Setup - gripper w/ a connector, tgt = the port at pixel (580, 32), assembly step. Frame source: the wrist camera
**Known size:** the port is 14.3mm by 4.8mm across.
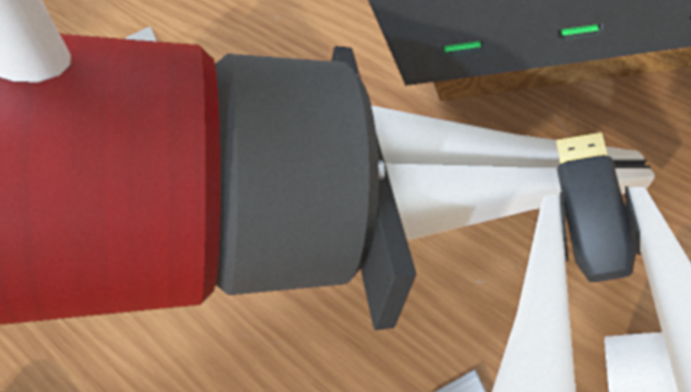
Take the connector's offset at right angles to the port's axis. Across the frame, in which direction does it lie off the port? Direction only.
left

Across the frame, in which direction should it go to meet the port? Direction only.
right

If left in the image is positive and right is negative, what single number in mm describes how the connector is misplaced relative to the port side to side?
+5.6 mm

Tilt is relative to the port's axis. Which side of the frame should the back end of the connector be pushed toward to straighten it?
Left

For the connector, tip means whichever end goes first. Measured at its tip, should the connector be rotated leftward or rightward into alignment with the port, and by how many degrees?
Rightward, 4°

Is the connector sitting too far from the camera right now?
Yes

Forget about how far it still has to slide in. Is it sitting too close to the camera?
No
